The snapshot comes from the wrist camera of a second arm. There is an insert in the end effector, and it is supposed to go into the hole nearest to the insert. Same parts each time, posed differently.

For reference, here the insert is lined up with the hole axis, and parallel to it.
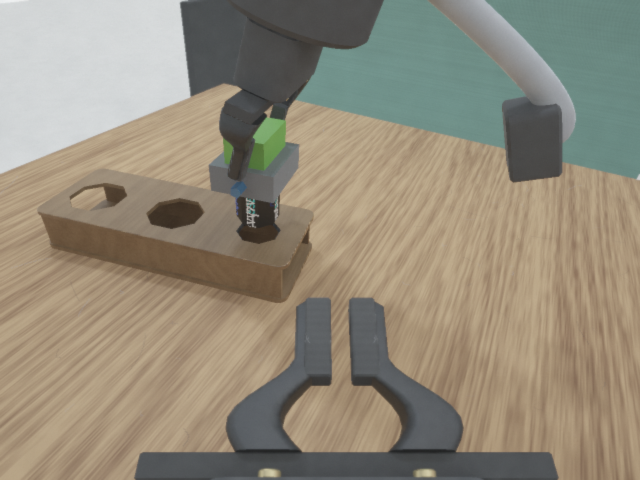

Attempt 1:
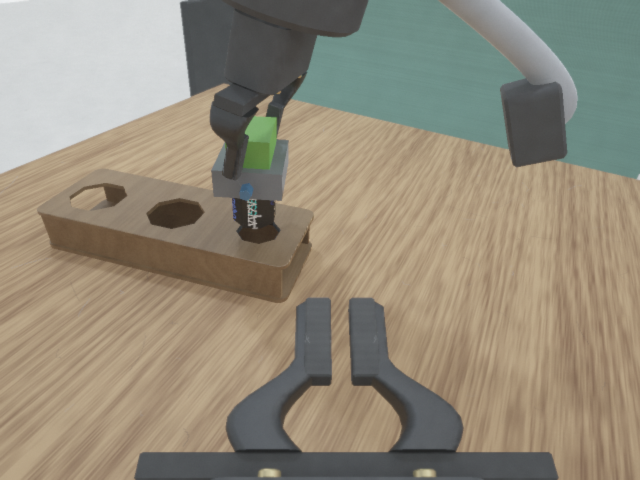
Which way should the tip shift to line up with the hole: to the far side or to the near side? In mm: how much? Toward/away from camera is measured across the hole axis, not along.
3 mm to the far side
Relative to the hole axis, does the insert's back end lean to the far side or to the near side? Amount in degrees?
0°
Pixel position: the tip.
(254, 217)
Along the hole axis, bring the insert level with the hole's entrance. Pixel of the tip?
(255, 233)
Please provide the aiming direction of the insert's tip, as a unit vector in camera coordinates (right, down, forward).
[-0.06, 0.80, 0.59]

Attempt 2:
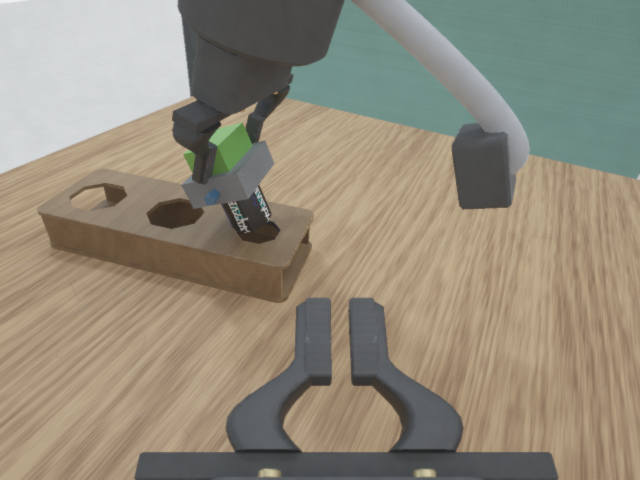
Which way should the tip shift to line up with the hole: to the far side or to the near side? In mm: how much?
2 mm to the near side
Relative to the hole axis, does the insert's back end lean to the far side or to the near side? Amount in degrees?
8° to the far side
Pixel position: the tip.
(252, 222)
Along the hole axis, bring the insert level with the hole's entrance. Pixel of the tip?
(252, 229)
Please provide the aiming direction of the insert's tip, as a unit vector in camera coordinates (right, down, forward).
[0.31, 0.81, 0.50]

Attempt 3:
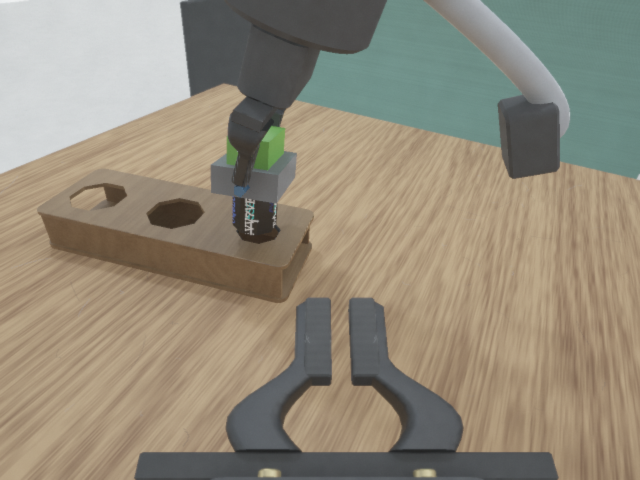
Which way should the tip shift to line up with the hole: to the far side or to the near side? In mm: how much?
9 mm to the far side
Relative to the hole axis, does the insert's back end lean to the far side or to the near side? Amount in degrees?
9° to the far side
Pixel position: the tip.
(254, 225)
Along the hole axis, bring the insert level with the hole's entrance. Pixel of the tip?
(255, 238)
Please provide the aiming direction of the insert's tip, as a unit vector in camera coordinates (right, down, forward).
[-0.10, 0.88, 0.46]

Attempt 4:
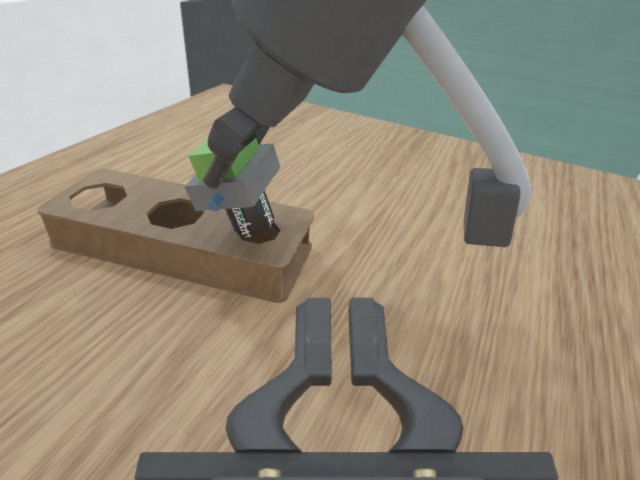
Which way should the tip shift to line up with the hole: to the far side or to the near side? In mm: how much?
5 mm to the far side
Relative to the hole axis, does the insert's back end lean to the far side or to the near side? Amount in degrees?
4° to the far side
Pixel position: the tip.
(254, 225)
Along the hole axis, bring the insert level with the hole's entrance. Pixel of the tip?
(254, 234)
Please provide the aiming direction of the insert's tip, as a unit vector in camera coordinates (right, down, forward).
[0.24, 0.80, 0.56]

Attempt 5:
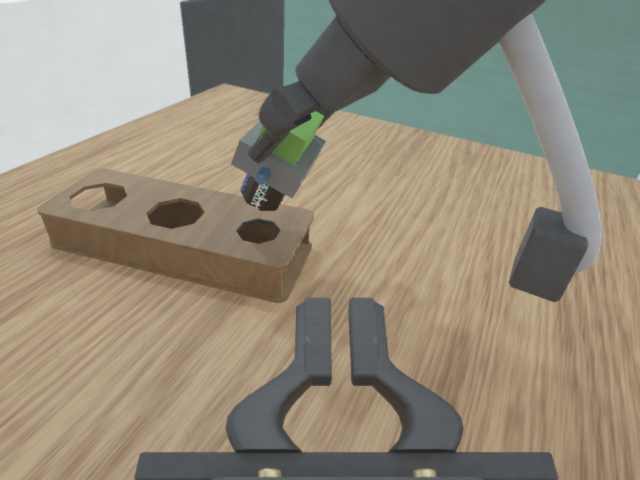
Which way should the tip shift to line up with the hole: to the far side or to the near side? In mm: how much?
1 mm to the far side
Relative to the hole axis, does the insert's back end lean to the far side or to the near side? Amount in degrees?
10° to the near side
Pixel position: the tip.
(261, 197)
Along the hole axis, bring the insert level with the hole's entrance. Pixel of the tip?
(261, 231)
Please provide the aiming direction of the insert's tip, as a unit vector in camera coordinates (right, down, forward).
[-0.41, 0.66, 0.63]

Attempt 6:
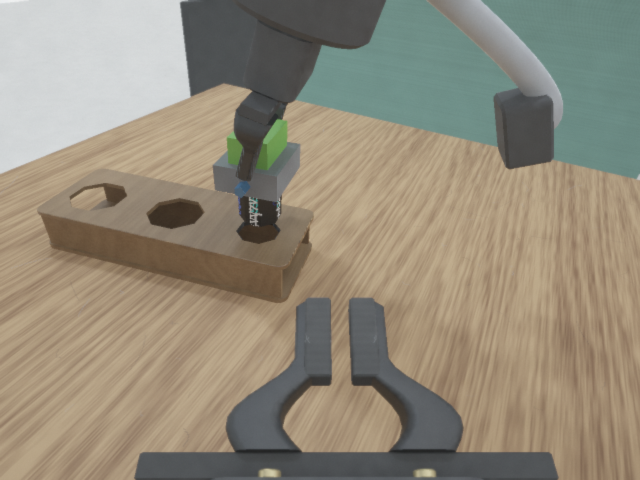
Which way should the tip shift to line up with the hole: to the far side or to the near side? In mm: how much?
4 mm to the near side
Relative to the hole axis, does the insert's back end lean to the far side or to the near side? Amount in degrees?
0°
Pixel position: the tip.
(260, 215)
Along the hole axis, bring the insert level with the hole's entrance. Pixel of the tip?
(260, 227)
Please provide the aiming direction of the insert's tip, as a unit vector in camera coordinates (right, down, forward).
[-0.06, 0.80, 0.59]

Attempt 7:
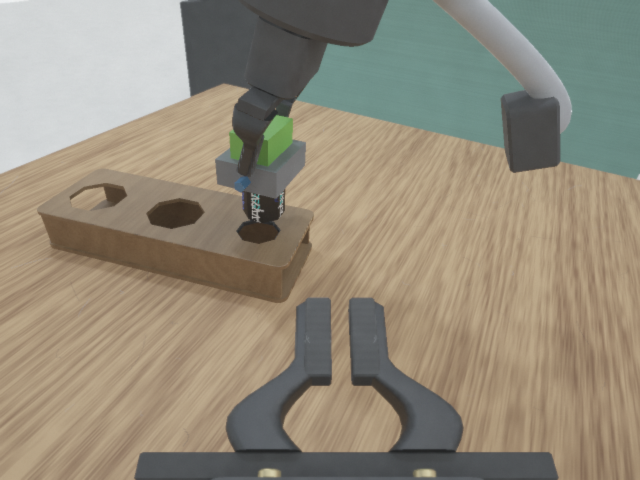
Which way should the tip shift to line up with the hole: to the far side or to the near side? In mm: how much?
6 mm to the near side
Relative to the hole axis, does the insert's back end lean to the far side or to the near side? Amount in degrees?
0°
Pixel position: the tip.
(263, 211)
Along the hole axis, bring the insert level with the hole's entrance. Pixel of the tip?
(264, 225)
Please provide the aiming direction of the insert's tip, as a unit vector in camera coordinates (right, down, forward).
[-0.06, 0.80, 0.59]
